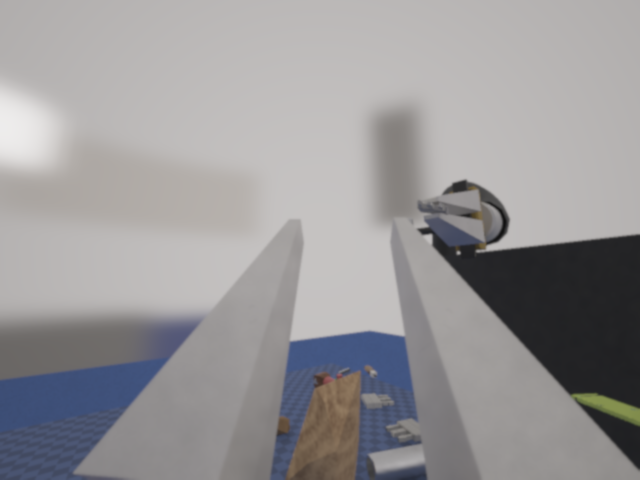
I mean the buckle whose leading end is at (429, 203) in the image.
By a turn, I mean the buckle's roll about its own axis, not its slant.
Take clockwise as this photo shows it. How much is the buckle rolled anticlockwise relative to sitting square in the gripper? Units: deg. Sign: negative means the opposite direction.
-18
